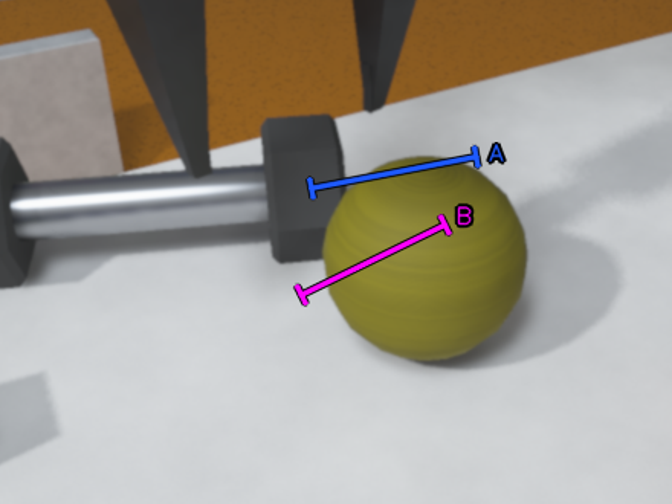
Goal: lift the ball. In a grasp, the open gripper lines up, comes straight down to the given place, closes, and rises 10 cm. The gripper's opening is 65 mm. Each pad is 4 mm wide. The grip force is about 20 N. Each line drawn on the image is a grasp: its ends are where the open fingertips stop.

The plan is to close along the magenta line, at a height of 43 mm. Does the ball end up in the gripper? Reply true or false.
false
